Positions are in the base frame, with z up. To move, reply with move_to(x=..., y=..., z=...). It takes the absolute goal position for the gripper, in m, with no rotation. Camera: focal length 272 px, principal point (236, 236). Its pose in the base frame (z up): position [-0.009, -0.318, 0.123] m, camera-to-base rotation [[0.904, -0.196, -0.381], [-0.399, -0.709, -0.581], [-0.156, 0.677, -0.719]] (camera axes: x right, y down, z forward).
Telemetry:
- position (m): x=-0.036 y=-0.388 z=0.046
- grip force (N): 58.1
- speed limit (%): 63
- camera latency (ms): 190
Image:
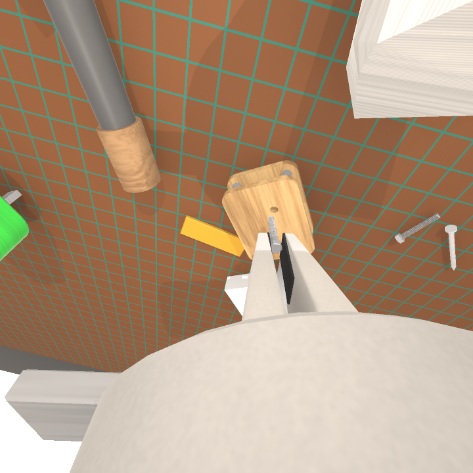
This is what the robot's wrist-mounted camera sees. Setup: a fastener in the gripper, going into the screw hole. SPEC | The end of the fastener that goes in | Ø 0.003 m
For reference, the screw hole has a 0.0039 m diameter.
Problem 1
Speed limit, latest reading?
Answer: 63%
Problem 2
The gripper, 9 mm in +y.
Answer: move_to(x=-0.036, y=-0.379, z=0.046)
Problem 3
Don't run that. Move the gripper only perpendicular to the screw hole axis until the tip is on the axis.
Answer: move_to(x=-0.036, y=-0.391, z=0.046)
